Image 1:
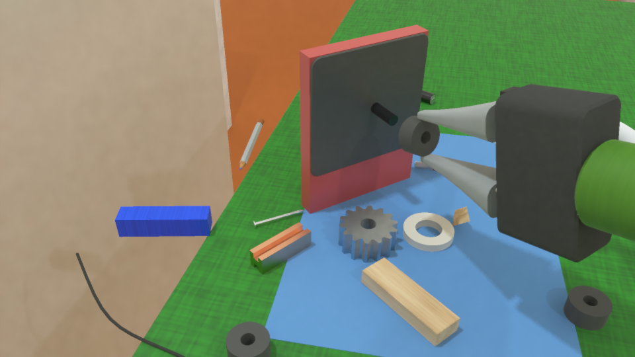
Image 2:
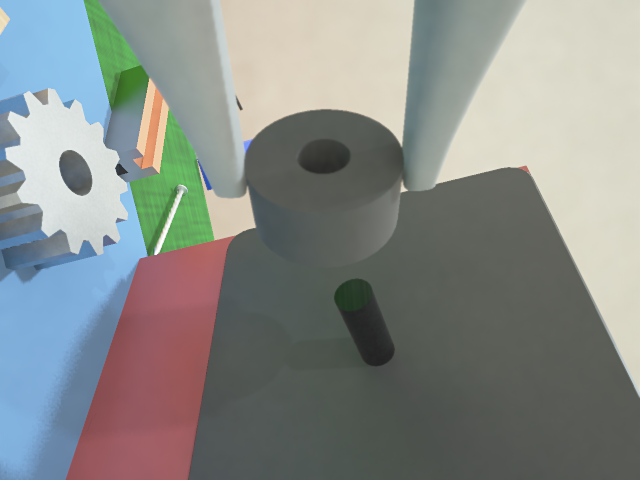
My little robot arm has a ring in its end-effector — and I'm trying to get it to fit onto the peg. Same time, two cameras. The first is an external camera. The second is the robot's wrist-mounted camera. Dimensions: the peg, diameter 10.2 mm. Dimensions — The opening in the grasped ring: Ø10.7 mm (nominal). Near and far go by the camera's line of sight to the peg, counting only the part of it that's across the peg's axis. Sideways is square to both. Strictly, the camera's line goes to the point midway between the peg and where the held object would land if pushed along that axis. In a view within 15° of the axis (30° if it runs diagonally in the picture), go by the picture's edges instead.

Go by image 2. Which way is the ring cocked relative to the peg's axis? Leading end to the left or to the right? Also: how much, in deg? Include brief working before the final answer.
Leading end at (325, 211)
10 mm back along its center line: (324, 178)
If it were straight, that would be at (311, 177)
The difference has a component of 11.7 px to the right
At about 4.86 px/mm, that's 11.7 / 4.86 = 2.4 mm
Its tail end leans asin(2.4 / 10) = 14° that way, so its leading end points to the left
Answer: left, 14 degrees
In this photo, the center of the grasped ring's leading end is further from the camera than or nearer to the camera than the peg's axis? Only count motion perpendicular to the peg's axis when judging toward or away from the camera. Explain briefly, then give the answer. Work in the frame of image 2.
Image 2: leading end at (325, 211), peg at (353, 294)
Image 1: leading end at (412, 134), peg at (393, 120)
Let g be the gap along the axis, d the offset away from image 2's camera, and s the offset to the right in image 2
s ≈ 1.7 mm
In image 2 it looks 18.8 mm out along the axis: 0.64 g + 0.76 d - 0.01 s = 18.8
In image 1 it looks 19.3 mm out along the axis: 0.74 g - 0.38 d - 0.56 s = 19.3
Solving: g = 28.0 mm, d = 1.2 mm
Answer: further
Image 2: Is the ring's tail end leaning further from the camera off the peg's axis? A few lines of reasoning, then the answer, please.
Leading end at (325, 211)
10 mm back along its center line: (324, 178)
If it were straight, that would be at (311, 177)
The difference has a component of 3.9 px nearer to the camera
At about 2.89 px/mm, that's 3.9 / 2.89 = 1.3 mm
Its tail end leans asin(1.3 / 10) = 7° that way, so its leading end points further from the camera
Answer: no
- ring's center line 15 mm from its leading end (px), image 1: (425, 137)
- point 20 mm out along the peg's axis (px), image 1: (407, 130)
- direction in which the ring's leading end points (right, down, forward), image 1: [-0.55, -0.25, 0.80]
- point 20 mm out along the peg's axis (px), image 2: (330, 242)
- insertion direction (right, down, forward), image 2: [0.30, 0.68, 0.67]
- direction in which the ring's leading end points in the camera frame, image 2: [0.03, 0.67, 0.74]
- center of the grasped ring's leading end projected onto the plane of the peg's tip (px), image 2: (358, 288)
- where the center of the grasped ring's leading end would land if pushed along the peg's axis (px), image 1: (392, 119)
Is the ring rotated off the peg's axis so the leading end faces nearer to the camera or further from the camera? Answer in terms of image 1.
further
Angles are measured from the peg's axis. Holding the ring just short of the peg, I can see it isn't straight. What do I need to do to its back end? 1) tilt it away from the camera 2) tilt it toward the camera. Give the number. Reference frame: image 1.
1
